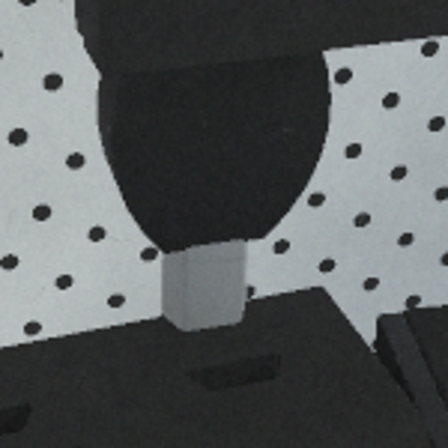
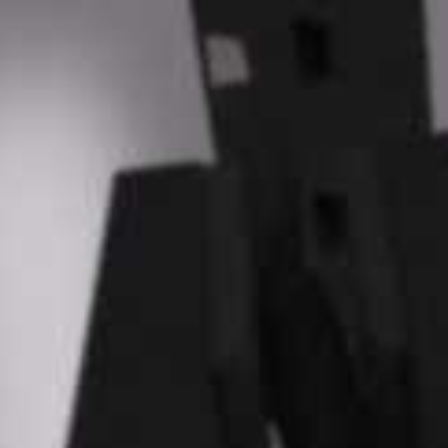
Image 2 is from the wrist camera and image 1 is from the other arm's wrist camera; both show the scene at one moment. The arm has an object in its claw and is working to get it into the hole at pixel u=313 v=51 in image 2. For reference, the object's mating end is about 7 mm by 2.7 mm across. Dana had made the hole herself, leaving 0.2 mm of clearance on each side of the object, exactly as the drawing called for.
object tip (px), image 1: (207, 317)
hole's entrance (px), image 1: (238, 373)
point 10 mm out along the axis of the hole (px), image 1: (234, 257)
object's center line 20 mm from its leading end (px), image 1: (213, 98)
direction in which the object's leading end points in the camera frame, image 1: [0.02, 0.87, 0.50]
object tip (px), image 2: (226, 66)
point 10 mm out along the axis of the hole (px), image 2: (324, 126)
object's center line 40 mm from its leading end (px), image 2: (323, 429)
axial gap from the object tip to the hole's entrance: 0.3 mm
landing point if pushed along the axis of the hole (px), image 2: (226, 63)
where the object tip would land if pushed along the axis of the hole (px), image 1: (207, 321)

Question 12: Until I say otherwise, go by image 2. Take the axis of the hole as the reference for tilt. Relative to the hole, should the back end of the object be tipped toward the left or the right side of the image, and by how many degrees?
Toward the left side, 6 degrees

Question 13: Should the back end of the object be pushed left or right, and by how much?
Left, 6°

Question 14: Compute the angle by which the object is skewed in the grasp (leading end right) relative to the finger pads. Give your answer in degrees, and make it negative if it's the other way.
-6

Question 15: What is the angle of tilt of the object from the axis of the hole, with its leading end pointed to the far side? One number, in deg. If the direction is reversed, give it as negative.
2

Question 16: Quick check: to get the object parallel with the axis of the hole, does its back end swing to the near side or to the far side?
far side

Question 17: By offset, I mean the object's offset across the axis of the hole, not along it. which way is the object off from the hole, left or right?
left
